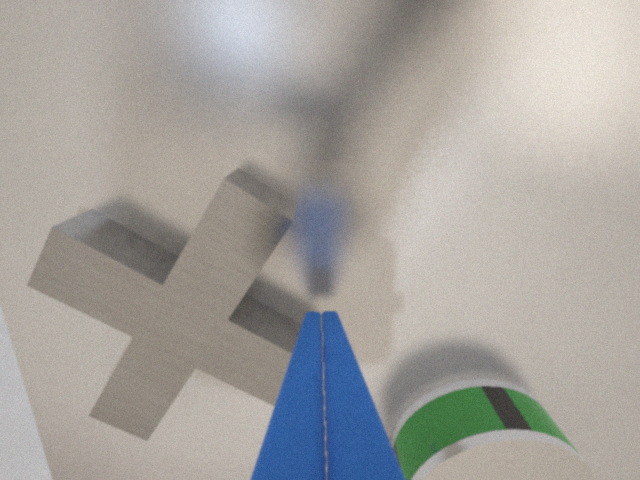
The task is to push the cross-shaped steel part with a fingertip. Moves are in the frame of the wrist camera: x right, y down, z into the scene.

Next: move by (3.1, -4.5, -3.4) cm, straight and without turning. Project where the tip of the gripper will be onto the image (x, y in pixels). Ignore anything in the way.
(423, 209)

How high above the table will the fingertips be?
3.6 cm

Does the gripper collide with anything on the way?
No.
